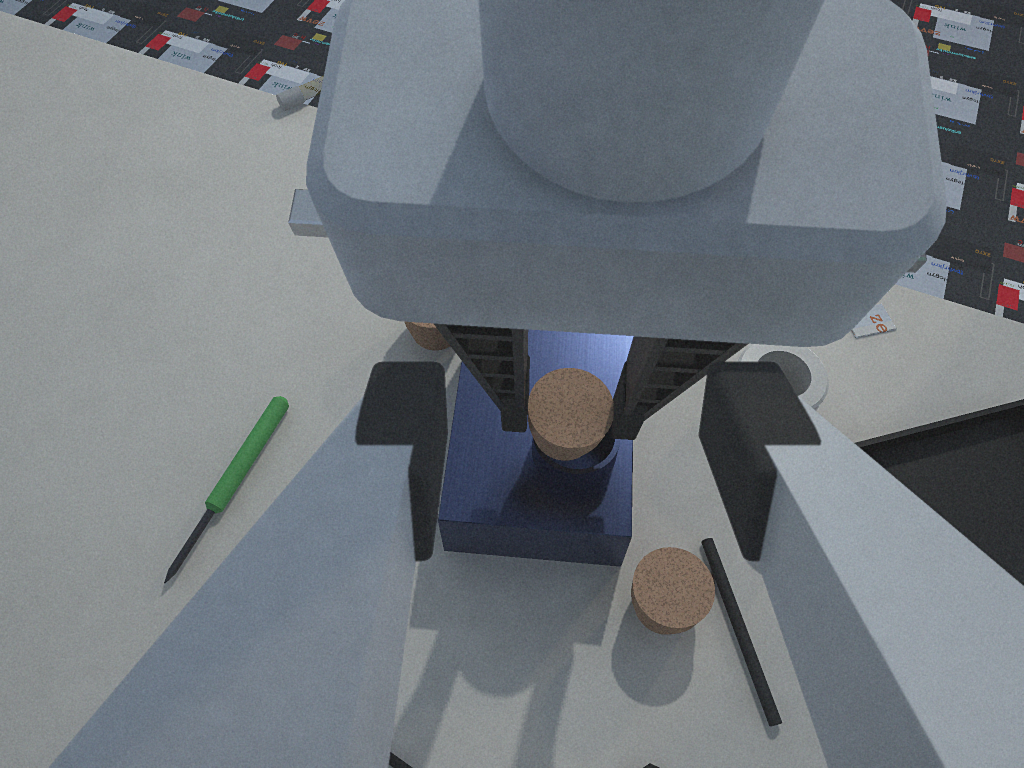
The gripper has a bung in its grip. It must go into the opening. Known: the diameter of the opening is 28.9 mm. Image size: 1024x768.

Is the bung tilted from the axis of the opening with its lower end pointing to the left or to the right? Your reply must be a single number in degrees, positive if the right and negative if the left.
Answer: -4
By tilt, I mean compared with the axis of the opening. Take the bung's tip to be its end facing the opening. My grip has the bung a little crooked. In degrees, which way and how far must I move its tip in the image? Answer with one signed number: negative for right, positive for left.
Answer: -4°
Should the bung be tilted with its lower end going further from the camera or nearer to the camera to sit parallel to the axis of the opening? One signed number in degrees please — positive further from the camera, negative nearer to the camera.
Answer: -7
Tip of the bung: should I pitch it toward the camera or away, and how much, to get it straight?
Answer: Toward, 7°
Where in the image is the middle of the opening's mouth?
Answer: [576, 433]
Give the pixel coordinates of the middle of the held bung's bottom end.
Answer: [563, 430]
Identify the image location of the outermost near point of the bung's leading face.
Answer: [559, 460]
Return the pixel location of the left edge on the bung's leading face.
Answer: [533, 425]
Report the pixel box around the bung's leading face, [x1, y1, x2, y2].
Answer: [532, 402, 594, 460]
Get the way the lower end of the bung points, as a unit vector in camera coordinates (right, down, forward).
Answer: [-0.05, 0.41, 0.91]
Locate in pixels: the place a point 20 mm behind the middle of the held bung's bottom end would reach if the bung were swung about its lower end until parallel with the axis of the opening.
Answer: [567, 404]
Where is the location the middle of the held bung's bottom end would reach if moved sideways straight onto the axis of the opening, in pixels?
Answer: [576, 431]
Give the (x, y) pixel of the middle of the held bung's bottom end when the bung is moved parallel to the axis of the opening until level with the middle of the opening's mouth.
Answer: [563, 433]
